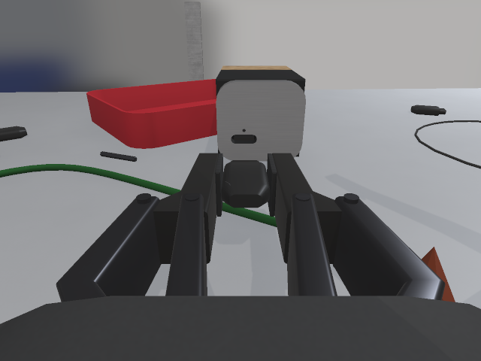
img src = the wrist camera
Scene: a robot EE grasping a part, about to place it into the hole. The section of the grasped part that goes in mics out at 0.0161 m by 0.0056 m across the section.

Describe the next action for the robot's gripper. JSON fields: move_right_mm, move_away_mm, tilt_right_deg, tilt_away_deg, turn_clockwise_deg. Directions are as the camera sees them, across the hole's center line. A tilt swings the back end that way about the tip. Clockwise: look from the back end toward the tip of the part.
{"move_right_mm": 0.0, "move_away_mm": 0.0, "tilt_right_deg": 0, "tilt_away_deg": 0, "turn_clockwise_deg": 0}

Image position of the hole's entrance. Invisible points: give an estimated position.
(243, 139)

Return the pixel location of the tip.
(244, 165)

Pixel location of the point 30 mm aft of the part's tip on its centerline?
(245, 191)

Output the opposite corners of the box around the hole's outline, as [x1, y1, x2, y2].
[231, 134, 256, 143]

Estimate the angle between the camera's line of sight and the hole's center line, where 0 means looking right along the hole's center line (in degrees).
17°

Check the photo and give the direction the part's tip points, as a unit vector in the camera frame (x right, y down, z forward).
[0.00, -0.42, 0.91]

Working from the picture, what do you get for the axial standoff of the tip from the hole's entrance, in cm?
4.4 cm

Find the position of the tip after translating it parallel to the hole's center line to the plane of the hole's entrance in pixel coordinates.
(243, 139)

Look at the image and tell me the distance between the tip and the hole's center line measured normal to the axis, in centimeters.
0.0 cm
